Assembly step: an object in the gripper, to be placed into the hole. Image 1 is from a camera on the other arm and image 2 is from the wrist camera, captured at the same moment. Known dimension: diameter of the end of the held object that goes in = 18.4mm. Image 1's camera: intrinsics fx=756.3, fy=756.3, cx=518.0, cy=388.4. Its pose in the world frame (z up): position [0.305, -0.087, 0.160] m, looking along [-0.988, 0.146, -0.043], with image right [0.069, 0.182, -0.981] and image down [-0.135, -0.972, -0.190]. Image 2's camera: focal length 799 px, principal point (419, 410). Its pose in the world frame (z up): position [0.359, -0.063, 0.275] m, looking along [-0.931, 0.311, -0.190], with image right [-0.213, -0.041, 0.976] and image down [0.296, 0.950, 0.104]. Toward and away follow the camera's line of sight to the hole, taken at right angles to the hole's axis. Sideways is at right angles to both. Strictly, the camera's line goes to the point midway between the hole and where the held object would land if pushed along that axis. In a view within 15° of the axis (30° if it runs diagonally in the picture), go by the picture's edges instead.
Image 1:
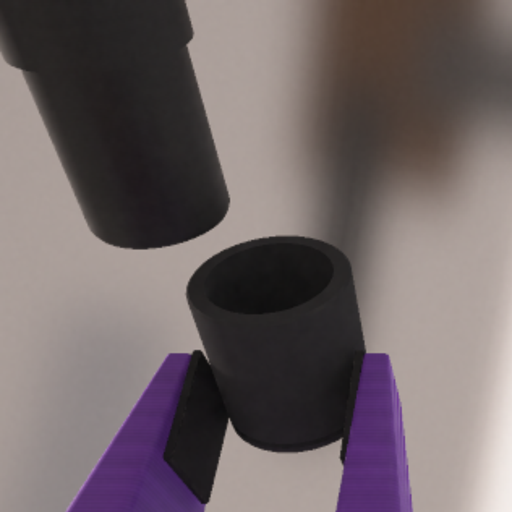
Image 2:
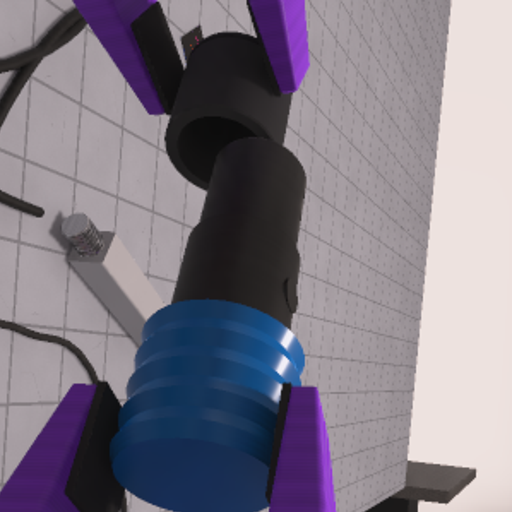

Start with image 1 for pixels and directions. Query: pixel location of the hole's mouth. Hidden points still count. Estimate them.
(269, 276)
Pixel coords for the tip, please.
(162, 215)
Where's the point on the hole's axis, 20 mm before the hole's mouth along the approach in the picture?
(236, 150)
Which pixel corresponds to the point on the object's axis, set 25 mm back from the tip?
(94, 21)
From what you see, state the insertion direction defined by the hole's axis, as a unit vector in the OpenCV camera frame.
[0.00, 0.74, 0.67]
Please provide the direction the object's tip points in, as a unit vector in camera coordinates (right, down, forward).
[0.00, 0.74, 0.68]
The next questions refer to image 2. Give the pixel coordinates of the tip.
(261, 173)
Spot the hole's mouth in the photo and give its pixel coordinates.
(222, 154)
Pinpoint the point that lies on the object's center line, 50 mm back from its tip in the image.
(220, 374)
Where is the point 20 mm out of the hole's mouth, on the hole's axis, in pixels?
(206, 219)
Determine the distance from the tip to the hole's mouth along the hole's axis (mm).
11.9 mm
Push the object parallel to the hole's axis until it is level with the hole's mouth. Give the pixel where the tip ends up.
(268, 135)
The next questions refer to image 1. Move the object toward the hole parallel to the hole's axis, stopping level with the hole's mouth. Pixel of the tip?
(187, 286)
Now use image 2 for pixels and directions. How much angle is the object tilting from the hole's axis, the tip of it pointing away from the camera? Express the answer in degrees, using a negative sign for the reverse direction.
0
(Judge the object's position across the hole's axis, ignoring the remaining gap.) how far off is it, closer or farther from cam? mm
closer, 8.3 mm
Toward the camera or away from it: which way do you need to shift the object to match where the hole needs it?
Away
